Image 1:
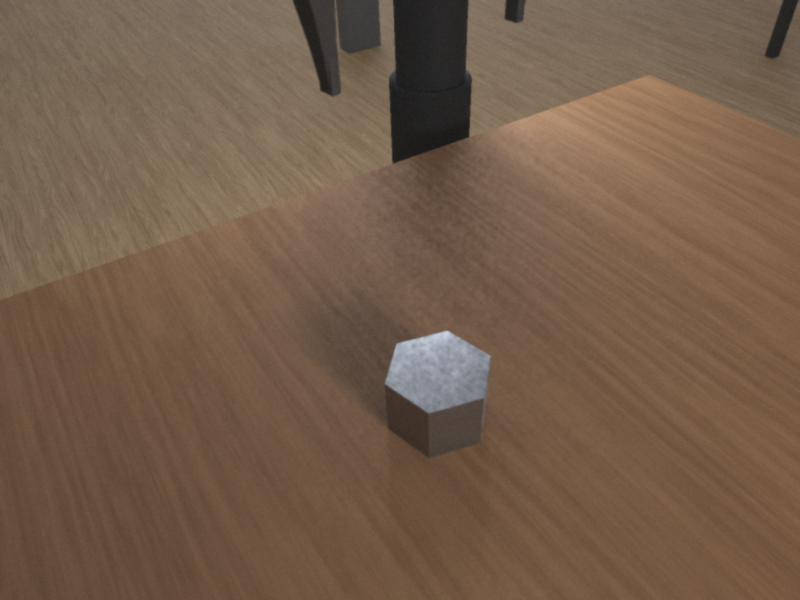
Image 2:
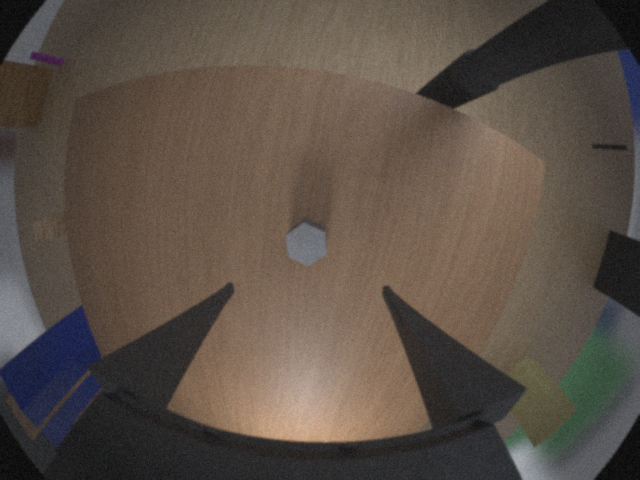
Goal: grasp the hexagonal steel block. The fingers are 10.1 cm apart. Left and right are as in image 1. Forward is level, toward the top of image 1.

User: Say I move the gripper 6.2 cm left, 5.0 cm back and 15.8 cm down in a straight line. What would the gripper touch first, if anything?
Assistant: Nothing
